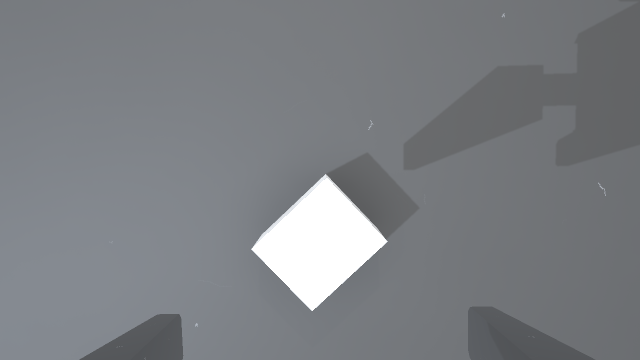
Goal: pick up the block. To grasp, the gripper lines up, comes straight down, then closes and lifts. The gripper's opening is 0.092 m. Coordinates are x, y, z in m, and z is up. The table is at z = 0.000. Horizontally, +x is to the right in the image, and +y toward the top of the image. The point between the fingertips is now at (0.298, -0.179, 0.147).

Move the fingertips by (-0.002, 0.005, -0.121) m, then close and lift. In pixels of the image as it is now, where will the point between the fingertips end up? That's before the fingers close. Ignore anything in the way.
(320, 234)

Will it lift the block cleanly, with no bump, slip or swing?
Yes

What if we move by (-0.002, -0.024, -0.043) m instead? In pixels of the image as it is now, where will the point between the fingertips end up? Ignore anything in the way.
(319, 337)

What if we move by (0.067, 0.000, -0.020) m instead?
(501, 307)
